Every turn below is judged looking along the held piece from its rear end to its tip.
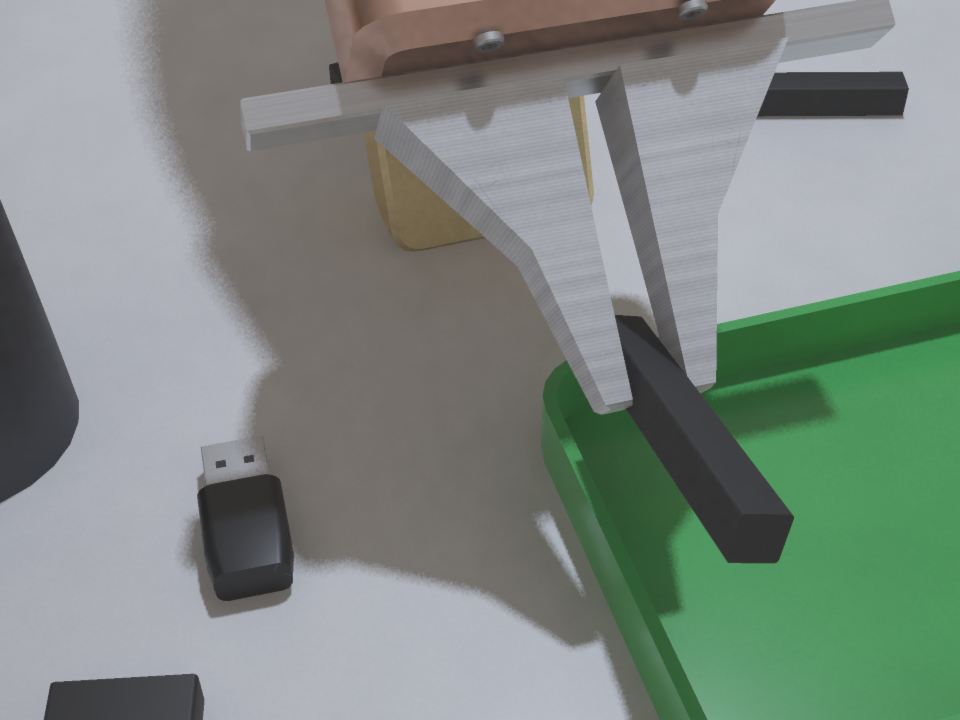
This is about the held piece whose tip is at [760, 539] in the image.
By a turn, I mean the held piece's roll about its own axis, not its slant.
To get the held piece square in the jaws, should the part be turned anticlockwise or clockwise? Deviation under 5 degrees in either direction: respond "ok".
clockwise
